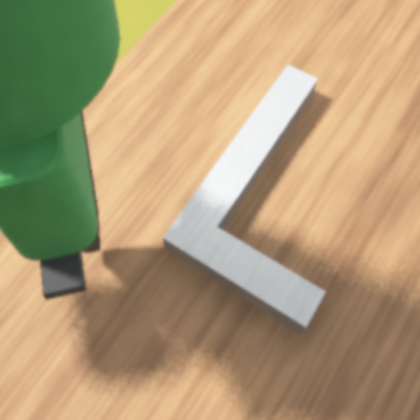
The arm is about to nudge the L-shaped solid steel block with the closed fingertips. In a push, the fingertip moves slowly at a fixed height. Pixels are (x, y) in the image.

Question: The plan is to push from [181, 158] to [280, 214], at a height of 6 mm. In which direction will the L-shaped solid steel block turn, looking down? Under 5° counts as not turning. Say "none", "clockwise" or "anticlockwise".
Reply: none
